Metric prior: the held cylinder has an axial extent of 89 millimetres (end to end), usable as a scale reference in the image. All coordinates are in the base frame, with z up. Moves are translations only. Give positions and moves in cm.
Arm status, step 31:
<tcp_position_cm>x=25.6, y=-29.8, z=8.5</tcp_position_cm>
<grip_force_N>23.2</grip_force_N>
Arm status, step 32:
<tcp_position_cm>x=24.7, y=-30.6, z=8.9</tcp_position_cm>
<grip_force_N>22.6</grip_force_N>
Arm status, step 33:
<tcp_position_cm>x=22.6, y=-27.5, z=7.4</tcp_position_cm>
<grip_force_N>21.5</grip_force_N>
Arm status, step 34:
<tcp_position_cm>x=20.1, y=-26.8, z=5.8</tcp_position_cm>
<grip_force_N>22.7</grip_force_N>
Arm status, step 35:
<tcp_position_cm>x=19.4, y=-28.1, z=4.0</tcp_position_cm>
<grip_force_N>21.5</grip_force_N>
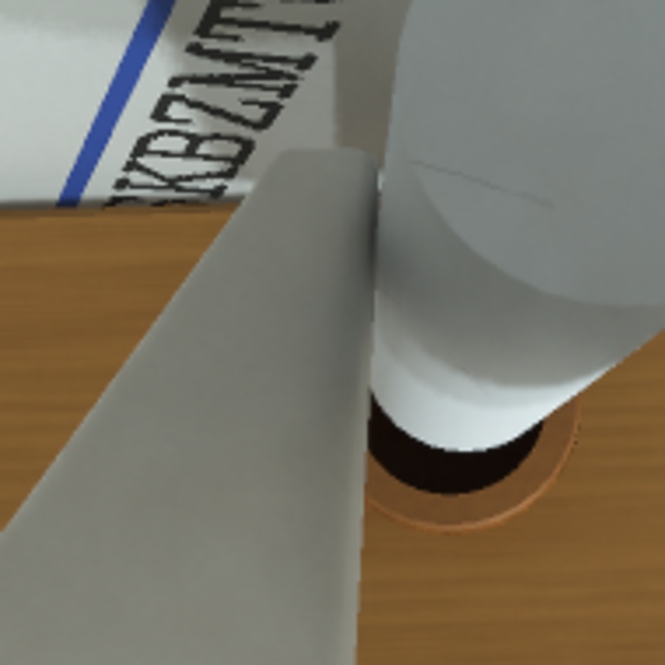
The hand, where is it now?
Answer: x=19.4, y=-28.1, z=4.0
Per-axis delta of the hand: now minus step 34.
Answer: x=-0.7, y=-1.3, z=-1.8
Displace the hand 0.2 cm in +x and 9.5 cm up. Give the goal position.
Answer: x=19.6, y=-28.1, z=13.5
